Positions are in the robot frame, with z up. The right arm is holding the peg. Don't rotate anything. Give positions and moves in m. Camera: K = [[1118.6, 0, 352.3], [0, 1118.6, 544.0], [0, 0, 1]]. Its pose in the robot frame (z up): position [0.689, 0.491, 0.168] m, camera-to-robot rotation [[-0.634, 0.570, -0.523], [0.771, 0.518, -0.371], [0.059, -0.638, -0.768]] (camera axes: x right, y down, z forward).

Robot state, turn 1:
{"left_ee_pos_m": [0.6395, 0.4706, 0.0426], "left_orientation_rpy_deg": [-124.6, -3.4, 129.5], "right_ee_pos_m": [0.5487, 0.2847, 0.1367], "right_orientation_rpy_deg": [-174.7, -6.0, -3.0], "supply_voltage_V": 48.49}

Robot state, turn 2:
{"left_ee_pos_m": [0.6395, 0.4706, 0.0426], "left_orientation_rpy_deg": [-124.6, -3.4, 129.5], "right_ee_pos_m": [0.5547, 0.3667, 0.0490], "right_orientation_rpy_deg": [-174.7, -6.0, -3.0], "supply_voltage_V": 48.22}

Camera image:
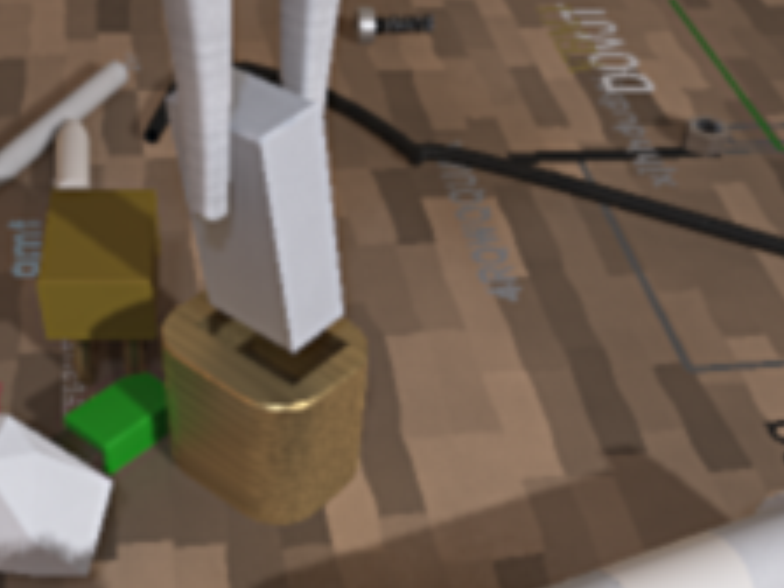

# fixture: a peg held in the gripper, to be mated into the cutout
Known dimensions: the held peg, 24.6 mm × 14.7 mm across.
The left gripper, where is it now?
[0.6395, 0.4706, 0.0426]
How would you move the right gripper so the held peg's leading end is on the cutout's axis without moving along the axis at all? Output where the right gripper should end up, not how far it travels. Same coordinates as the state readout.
[0.5549, 0.3657, 0.0490]
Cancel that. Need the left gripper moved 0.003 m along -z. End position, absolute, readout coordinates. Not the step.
[0.6395, 0.4706, 0.0396]
